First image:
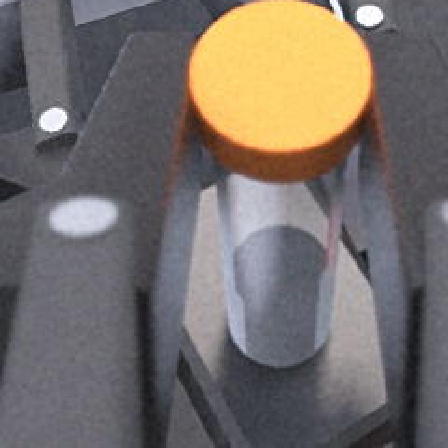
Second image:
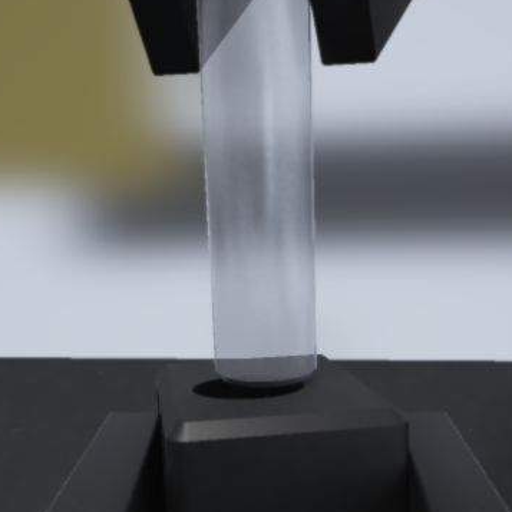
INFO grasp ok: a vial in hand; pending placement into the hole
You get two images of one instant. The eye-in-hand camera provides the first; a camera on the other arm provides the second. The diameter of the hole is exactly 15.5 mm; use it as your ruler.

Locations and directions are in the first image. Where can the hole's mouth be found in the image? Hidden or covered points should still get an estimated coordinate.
(281, 275)

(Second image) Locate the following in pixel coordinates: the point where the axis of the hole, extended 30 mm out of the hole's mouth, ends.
(240, 163)

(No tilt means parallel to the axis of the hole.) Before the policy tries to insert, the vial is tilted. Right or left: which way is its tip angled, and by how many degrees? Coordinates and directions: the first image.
Right, 3 degrees

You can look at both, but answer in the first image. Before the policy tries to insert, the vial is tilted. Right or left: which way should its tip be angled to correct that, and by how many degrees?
Left, 3 degrees

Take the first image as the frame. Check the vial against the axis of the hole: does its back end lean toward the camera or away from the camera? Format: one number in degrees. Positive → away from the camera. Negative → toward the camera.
5

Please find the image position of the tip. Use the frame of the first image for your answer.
(280, 316)

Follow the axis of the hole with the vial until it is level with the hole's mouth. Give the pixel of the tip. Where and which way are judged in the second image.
(266, 378)

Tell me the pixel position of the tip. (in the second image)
(266, 373)

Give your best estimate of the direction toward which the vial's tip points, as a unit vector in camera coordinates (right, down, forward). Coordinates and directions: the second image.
[0.03, 0.97, 0.25]

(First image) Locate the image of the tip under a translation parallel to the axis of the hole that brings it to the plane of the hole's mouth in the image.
(279, 318)

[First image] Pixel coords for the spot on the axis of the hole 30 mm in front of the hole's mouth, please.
(290, 194)

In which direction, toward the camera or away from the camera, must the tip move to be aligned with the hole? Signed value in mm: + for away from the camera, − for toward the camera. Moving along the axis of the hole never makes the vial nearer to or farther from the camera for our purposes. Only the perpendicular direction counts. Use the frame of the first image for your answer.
6.1

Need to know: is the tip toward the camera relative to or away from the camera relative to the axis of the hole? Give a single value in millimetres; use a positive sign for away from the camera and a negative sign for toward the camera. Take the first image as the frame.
-6.1

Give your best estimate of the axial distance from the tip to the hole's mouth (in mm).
0.7 mm

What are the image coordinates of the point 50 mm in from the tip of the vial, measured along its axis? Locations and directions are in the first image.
(280, 134)

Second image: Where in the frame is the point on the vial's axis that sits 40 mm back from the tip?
(256, 82)

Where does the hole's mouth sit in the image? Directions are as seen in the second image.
(248, 386)

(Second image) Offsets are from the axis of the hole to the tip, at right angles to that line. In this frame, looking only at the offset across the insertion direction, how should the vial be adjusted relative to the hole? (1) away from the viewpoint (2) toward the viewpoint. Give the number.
2

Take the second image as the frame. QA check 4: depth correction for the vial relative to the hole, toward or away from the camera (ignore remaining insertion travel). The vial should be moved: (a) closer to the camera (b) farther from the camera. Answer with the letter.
a
